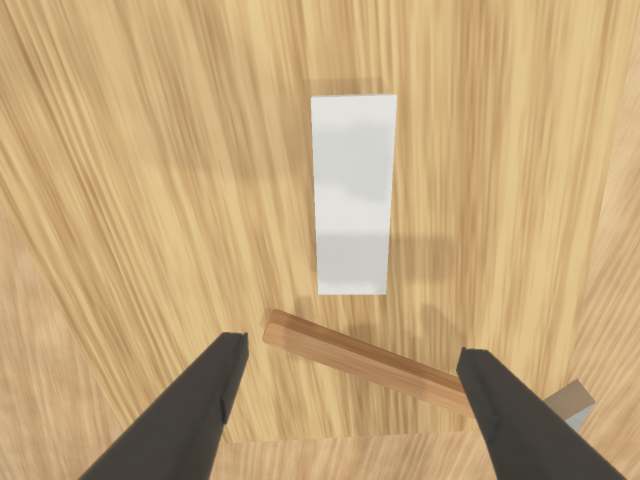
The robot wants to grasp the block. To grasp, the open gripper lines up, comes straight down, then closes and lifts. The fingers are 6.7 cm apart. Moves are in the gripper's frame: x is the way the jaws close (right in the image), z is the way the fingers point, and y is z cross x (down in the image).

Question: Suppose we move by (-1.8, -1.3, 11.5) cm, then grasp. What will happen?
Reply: A finger hits the block on the way in.
